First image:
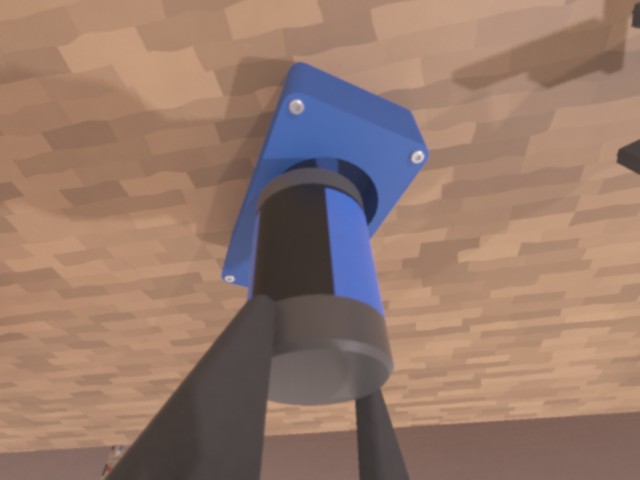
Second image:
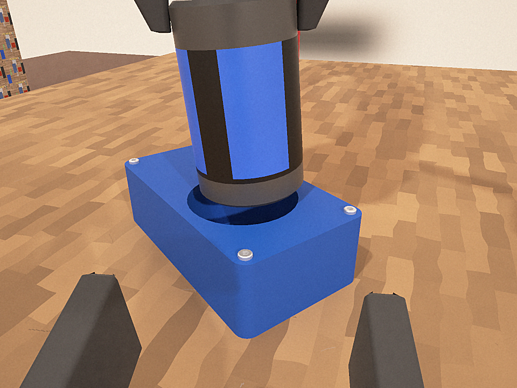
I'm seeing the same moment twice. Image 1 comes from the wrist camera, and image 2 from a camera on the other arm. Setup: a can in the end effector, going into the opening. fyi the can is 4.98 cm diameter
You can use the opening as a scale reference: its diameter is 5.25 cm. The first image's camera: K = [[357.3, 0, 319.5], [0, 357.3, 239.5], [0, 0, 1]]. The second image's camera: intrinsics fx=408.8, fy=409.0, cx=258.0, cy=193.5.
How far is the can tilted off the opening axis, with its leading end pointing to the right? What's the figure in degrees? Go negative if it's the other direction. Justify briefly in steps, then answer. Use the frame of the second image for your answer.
Leading end at (251, 183)
50 mm back along its center line: (240, 78)
If it were straight, that would be at (250, 78)
The difference has a component of 9.9 px to the left
At about 2.35 px/mm, that's 9.9 / 2.35 = 4.2 mm
Its tail end leans asin(4.2 / 50) = 5° that way, so its leading end points to the right
Answer: 5
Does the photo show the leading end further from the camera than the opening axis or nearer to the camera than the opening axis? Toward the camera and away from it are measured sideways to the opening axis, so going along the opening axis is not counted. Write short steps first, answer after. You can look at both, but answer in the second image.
The second image: leading end at (251, 183), opening at (242, 196)
The first image: leading end at (309, 208), opening at (324, 205)
Let g be the gap along the axis, d the offset away from the second image's camera, and s the offset to the right in the second image
s ≈ 4.4 mm
In the second image it looks 5.8 mm out along the axis: 0.89 g + 0.46 d - 0.01 s = 5.8
In the first image it looks -6.8 mm across the axis (right is positive): -0.85 d - 0.52 s = -6.8
Solving: g = 3.8 mm, d = 5.3 mm
Answer: further
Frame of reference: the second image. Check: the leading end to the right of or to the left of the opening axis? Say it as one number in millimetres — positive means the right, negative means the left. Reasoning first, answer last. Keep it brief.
Leading end at (251, 183), opening at (242, 196)
Gap along the axis ≈ 3.8 mm
Pushed straight in, it lands at (251, 191)
Its miss has a component of 9.1 px to the right
Scale that way ≈ 2.09 px/mm
Offset = 9.1 / 2.09 = 4.4 mm
Answer: 4.4
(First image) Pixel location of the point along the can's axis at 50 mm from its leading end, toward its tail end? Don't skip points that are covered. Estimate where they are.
(313, 297)
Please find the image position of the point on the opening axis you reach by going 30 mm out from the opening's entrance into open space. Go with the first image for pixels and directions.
(324, 248)
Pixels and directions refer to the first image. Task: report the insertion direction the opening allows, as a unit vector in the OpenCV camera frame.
[0.00, -0.69, 0.73]
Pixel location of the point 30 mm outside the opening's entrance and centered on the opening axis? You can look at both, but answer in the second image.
(241, 135)
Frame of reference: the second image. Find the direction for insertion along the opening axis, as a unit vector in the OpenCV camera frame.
[0.01, 0.89, 0.46]
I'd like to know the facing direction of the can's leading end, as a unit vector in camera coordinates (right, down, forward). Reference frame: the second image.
[0.09, 0.88, 0.46]
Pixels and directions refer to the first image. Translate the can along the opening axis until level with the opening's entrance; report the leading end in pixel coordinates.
(310, 203)
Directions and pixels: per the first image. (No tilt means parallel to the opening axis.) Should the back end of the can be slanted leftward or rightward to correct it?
It should be slanted leftward.
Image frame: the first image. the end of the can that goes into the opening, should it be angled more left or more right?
right
